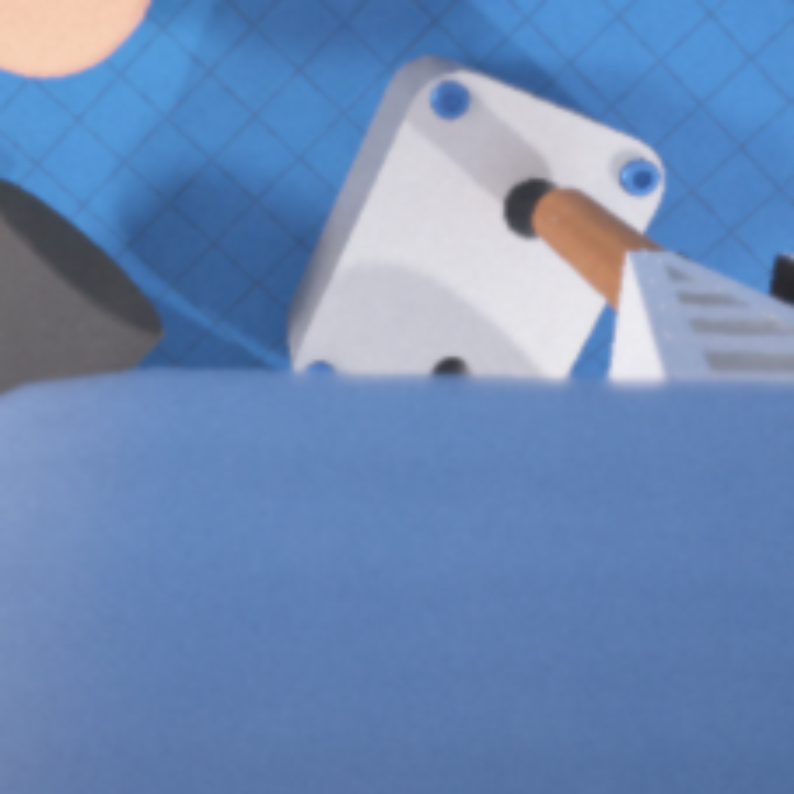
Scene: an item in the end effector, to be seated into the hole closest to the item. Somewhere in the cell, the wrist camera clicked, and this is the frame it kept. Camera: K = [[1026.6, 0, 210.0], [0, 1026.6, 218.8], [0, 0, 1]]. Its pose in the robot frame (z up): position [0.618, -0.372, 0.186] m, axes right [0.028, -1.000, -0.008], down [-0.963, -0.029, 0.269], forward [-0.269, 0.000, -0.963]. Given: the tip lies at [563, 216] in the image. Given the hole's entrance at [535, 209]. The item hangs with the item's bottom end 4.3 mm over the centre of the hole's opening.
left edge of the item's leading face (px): [537, 216]
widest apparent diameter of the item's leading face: 53 px
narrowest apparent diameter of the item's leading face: 47 px
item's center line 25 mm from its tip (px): [619, 262]
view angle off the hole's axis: 22.6 degrees
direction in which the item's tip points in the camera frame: [0.01, -0.27, 0.96]
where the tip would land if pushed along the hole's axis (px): [555, 209]
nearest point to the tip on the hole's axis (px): [542, 215]
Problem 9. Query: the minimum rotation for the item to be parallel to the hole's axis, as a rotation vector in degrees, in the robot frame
[0, 0, 0]
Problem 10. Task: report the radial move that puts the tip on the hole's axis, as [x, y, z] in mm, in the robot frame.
[0.0, 3.4, 0.0]
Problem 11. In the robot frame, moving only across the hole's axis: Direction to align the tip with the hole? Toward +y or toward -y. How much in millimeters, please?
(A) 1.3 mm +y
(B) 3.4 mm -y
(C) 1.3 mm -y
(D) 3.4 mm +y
D
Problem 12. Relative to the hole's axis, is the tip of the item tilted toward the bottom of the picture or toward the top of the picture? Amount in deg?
0.0 degrees
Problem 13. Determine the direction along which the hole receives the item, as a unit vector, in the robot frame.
[0.00, 0.00, -1.00]
